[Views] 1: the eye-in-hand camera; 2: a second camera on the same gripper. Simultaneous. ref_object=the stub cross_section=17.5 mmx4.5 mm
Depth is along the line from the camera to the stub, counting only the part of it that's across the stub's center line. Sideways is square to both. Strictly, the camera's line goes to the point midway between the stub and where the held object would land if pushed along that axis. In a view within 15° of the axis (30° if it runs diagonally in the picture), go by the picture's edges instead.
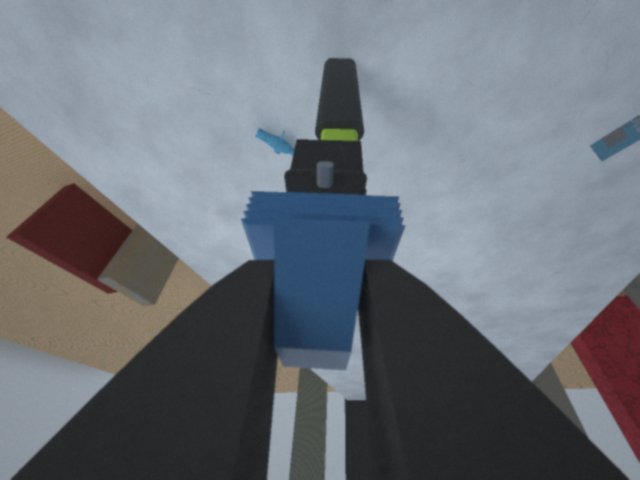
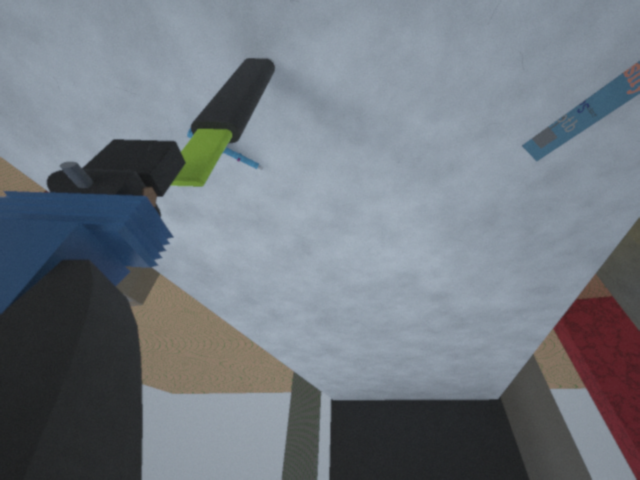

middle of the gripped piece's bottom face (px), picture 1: (328, 151)
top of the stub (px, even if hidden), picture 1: (339, 183)
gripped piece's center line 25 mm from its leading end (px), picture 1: (325, 199)
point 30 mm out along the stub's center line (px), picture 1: (338, 241)
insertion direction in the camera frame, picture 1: [0.05, -0.75, 0.66]
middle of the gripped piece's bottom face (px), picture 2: (150, 151)
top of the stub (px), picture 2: (181, 183)
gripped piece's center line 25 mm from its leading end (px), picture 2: (109, 199)
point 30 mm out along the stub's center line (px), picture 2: (142, 241)
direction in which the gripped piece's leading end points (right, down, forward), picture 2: [0.06, -0.77, 0.64]
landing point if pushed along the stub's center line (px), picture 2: (152, 149)
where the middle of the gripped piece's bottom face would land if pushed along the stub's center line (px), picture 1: (328, 149)

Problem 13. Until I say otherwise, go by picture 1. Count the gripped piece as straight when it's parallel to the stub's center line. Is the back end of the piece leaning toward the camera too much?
No

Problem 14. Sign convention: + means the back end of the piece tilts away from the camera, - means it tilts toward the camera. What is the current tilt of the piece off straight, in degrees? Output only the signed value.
+2

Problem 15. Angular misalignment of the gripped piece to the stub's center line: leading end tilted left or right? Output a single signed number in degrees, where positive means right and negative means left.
0

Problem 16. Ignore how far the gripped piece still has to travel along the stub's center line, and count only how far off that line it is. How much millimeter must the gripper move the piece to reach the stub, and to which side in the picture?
4.2 mm to the right

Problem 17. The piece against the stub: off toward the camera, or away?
toward the camera

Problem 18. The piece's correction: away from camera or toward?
Away from the camera.
